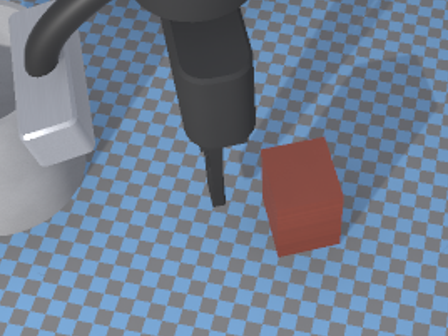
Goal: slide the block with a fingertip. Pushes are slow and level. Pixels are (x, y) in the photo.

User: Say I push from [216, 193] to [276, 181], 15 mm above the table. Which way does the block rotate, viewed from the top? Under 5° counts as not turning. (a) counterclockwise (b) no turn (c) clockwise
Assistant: c
